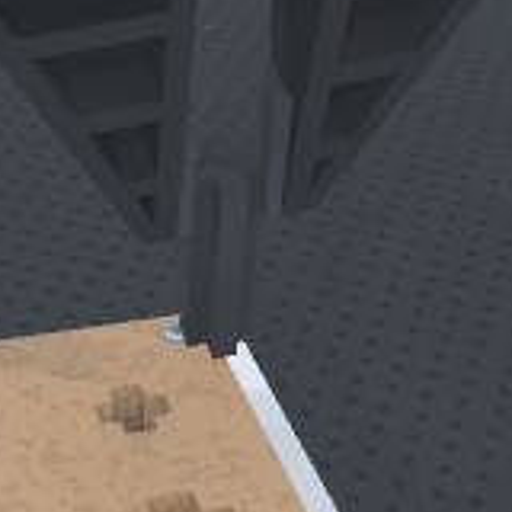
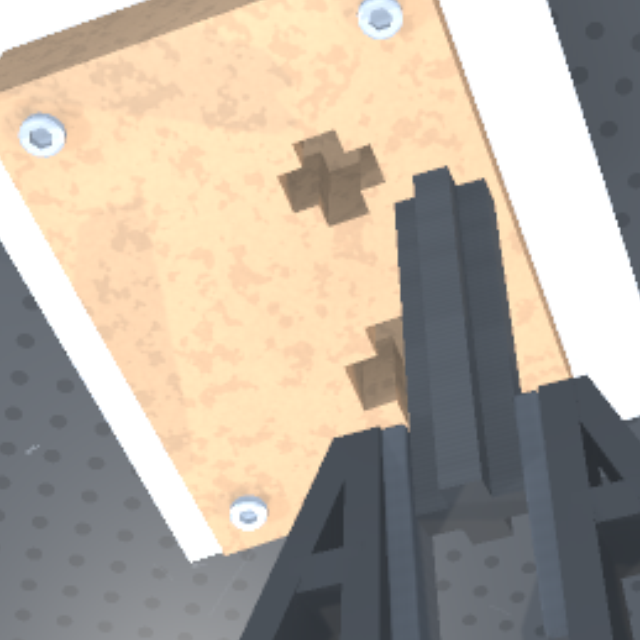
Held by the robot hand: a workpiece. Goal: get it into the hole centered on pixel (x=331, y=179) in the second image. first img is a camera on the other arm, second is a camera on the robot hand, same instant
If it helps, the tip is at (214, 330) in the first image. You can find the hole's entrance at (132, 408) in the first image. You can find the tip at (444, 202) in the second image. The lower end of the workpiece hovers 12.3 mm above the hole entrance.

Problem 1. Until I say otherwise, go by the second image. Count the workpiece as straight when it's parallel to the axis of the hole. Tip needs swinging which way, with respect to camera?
Away from the camera.
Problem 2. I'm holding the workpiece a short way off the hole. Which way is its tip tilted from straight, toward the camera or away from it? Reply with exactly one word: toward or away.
toward
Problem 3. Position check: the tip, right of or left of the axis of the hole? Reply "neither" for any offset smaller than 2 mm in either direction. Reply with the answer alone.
Right
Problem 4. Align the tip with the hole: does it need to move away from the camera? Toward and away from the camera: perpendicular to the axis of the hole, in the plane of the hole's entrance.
Yes
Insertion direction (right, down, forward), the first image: [0.00, 0.86, 0.51]
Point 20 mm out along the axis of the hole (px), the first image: (134, 292)
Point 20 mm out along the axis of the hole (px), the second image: (330, 270)
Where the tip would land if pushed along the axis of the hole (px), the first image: (211, 399)
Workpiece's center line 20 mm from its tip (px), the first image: (220, 241)
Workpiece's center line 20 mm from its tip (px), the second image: (461, 363)
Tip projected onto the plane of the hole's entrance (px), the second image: (436, 151)
